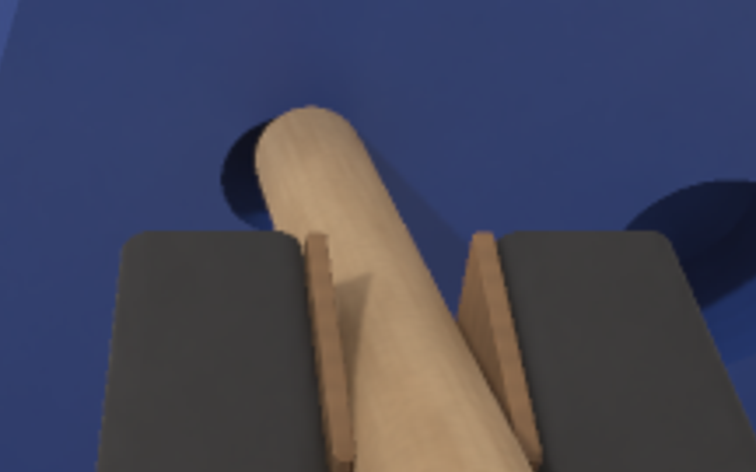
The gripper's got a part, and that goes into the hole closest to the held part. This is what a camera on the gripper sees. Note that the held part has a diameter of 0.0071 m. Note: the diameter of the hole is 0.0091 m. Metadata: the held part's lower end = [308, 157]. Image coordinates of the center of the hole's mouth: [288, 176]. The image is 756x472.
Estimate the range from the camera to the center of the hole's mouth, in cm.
13.8 cm
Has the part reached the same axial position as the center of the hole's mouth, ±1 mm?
Yes
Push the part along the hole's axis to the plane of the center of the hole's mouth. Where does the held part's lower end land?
[306, 151]
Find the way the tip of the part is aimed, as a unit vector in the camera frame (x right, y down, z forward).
[0.00, -0.29, 0.96]
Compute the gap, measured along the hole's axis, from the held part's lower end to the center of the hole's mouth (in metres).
0.0008 m
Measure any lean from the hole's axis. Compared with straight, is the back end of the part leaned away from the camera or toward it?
Toward the camera
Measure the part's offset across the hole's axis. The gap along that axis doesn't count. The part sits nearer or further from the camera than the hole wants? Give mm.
Nearer, 1.5 mm.
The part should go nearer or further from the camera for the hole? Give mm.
Further, 1.5 mm.
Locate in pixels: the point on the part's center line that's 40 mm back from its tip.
[404, 387]
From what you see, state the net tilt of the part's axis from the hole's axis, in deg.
12 deg
